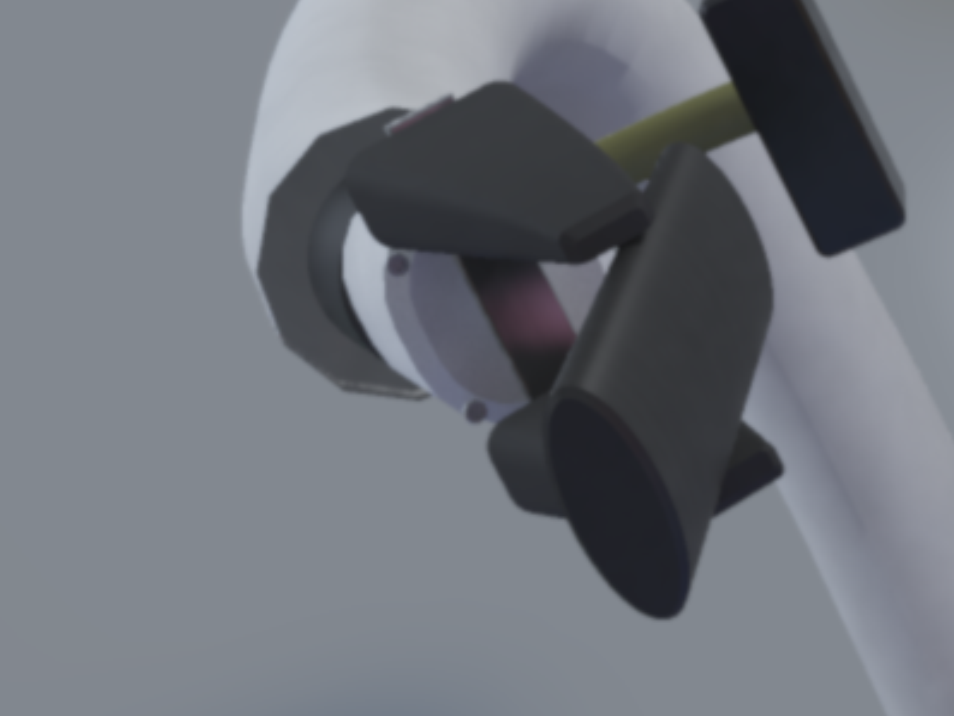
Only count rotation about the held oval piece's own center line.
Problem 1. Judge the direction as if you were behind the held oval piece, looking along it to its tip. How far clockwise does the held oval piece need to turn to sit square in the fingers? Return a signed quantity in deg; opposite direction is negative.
7

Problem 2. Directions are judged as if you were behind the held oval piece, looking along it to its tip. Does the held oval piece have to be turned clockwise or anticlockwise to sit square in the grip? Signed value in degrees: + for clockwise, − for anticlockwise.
7
